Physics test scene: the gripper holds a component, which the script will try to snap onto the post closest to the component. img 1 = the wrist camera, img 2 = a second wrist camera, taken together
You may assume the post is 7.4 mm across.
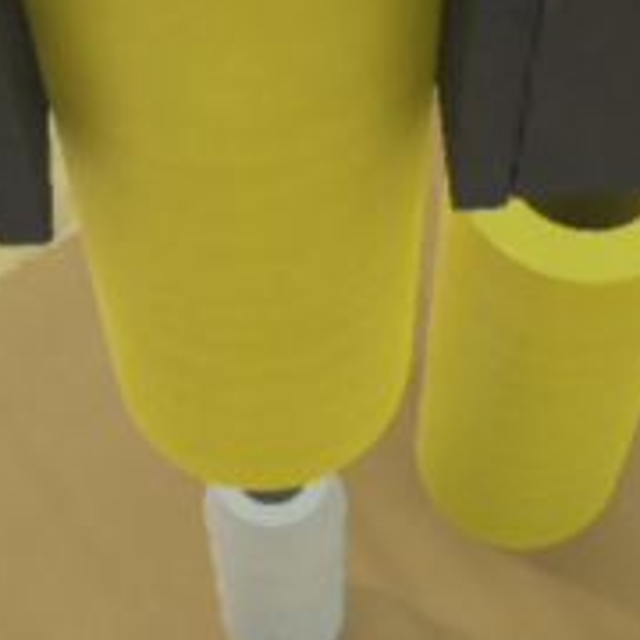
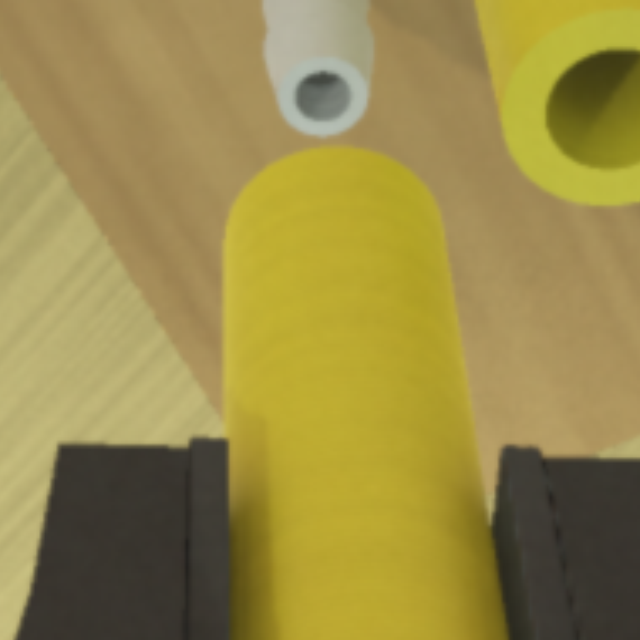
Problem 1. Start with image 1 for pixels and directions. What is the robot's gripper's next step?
It's lined up and straight, so push it straight on.
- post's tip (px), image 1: (272, 469)
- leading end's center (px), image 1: (263, 350)
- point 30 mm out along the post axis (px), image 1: (254, 232)
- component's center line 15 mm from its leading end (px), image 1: (252, 211)
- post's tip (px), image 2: (322, 96)
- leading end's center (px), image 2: (333, 238)
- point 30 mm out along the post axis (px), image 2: (344, 368)
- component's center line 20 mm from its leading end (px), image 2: (350, 451)
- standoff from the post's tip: 17.1 mm
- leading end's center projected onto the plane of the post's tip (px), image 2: (322, 96)
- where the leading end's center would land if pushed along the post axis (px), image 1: (272, 469)
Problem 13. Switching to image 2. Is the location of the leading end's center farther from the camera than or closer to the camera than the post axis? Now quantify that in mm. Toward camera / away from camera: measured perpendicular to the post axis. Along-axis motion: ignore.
0.0 mm
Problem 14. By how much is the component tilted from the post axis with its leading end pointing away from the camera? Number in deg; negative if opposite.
0
